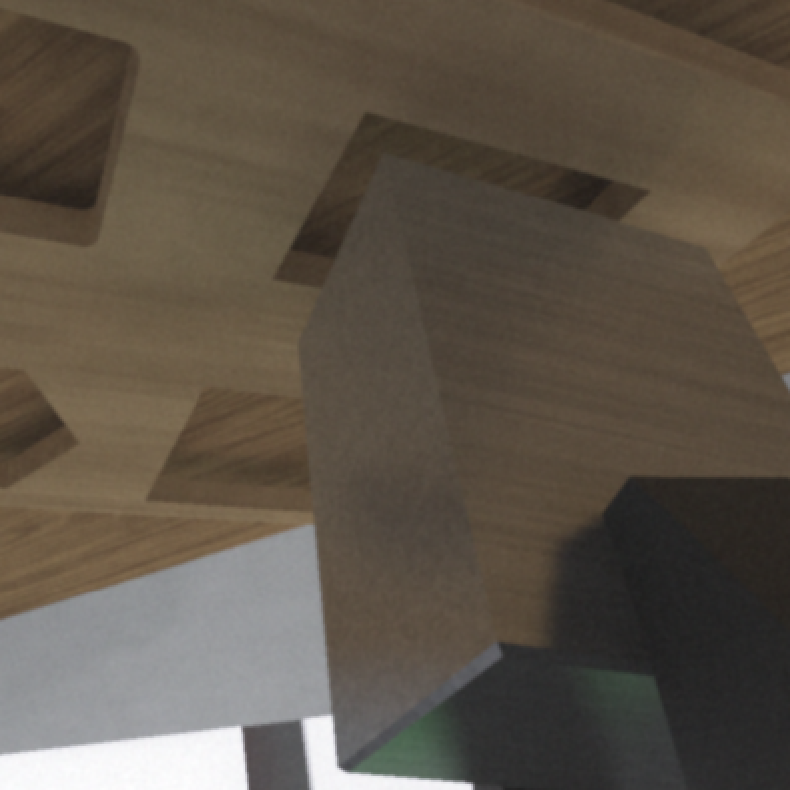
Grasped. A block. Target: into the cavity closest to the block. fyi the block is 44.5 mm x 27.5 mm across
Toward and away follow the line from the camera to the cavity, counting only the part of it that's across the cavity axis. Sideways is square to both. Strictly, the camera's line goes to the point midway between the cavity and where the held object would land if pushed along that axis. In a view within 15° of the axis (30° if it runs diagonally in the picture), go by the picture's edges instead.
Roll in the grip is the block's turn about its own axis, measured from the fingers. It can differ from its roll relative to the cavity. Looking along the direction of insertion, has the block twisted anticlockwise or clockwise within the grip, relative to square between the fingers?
clockwise
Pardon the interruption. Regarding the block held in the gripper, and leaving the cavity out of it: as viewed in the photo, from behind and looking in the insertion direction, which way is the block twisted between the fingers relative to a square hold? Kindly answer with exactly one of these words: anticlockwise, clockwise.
clockwise
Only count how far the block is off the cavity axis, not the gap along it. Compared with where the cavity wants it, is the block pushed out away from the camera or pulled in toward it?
Pulled in
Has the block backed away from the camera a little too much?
No
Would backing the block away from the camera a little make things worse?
No
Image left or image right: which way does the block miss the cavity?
Image right
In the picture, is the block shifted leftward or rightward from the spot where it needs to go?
It's shifted rightward.
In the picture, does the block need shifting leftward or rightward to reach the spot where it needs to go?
It needs shifting leftward.
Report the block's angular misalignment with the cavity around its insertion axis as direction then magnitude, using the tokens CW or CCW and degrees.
CCW 3
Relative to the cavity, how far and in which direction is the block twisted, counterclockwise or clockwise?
It's twisted 3° counterclockwise.
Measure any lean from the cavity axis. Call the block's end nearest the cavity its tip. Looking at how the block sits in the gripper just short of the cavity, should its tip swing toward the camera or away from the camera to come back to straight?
Its tip should swing 14° toward the camera.
